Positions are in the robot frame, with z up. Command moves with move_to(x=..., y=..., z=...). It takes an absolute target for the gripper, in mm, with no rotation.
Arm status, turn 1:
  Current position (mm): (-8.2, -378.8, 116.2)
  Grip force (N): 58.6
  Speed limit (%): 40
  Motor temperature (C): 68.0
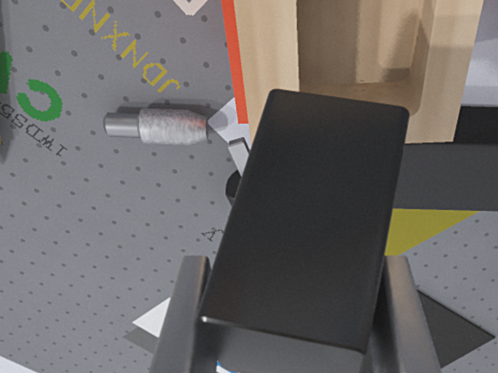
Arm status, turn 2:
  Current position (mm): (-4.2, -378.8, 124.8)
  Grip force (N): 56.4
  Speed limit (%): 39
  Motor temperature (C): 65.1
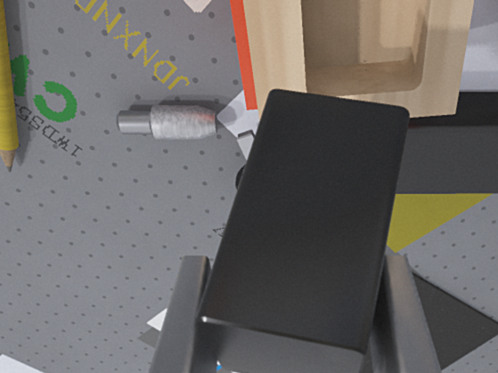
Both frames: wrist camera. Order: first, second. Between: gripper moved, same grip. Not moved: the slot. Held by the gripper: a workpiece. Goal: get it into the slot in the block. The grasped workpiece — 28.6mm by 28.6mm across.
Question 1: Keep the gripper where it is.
move_to(x=-4.2, y=-378.8, z=124.8)
